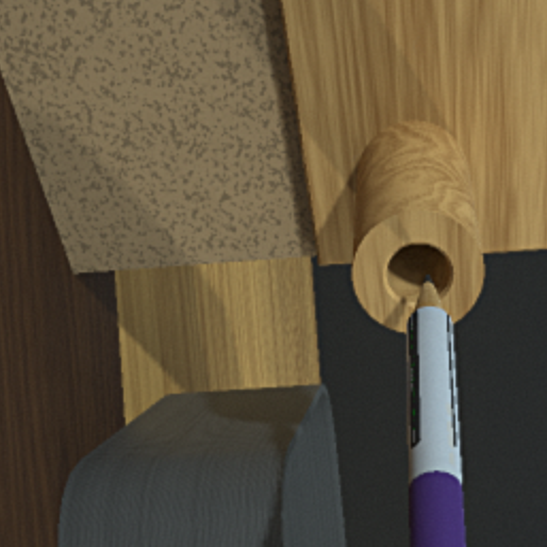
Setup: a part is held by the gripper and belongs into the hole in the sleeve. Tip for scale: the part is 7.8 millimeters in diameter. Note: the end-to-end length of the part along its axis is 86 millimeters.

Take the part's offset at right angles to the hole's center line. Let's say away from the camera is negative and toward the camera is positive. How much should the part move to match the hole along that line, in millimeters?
-1.7 mm
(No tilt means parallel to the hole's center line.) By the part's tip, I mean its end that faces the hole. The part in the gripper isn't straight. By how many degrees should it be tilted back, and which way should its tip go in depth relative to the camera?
6°, tip away from the camera
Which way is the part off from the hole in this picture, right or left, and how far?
Right, 1.7 mm
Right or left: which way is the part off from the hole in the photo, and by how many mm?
Right, 1.7 mm
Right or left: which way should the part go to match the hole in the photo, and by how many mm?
Left, 1.7 mm
